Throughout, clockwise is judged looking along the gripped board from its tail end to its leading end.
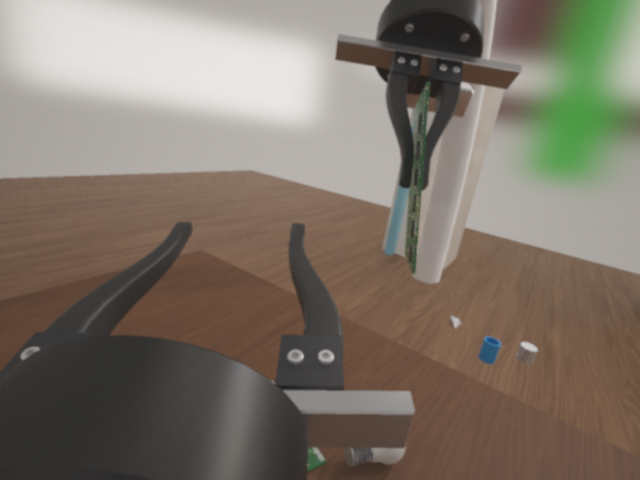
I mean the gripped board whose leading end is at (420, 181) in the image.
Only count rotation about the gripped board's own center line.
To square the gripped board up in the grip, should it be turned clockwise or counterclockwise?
counterclockwise
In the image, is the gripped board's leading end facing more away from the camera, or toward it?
toward
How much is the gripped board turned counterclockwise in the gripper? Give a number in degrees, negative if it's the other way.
-8
